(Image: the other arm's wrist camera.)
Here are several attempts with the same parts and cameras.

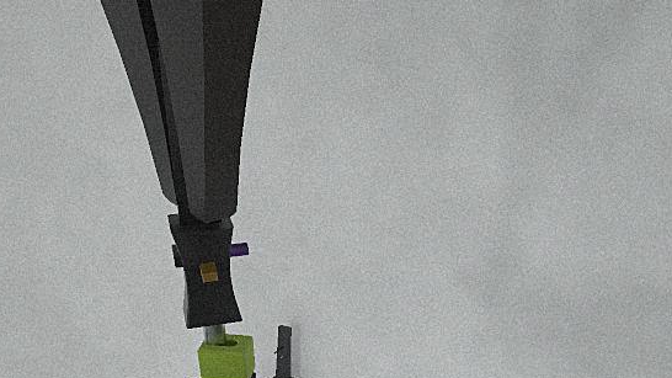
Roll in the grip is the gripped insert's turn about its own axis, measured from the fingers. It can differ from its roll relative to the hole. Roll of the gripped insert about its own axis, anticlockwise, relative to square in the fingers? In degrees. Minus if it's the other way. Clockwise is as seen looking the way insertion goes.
-22
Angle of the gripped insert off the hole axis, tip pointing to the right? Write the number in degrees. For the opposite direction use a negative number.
0
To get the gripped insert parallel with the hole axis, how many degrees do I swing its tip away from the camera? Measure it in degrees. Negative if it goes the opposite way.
-2
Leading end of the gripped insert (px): (215, 341)
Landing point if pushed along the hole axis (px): (216, 342)

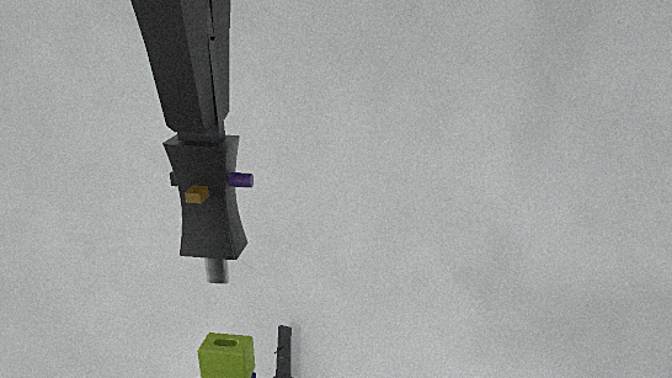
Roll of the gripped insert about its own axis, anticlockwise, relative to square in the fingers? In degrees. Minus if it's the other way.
0
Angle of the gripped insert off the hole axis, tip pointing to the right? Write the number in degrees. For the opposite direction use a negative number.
0
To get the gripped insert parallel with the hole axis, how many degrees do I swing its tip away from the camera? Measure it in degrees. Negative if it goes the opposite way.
0
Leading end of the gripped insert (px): (218, 281)
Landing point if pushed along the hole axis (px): (225, 342)

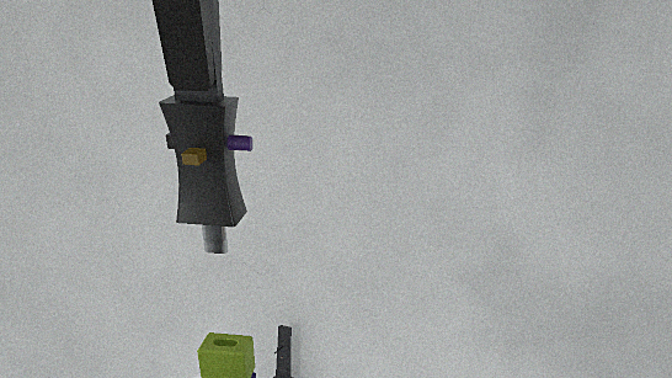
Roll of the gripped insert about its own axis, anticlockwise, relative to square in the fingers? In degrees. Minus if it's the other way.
-10
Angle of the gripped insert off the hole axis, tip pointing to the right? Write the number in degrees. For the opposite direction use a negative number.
0
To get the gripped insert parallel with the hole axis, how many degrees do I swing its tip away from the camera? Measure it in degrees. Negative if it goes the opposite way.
0
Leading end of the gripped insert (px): (216, 251)
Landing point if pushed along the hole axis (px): (226, 341)

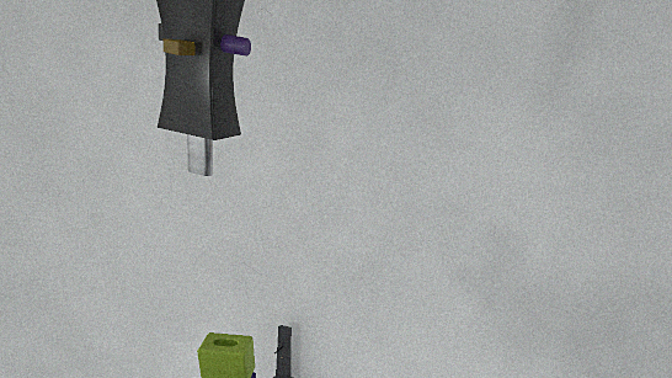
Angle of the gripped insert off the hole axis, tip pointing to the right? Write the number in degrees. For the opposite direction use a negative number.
-7
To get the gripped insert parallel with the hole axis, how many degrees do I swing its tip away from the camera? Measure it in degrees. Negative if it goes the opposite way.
+2
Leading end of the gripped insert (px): (200, 173)
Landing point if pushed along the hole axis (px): (221, 349)
